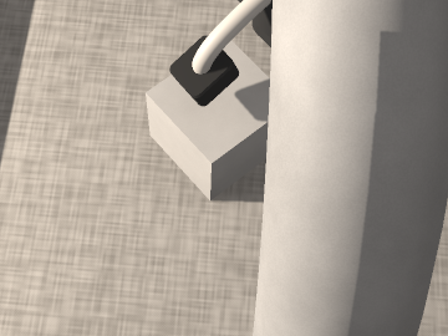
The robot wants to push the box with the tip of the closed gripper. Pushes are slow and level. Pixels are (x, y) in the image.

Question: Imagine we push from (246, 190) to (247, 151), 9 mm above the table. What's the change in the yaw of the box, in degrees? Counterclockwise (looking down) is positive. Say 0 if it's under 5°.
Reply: 11
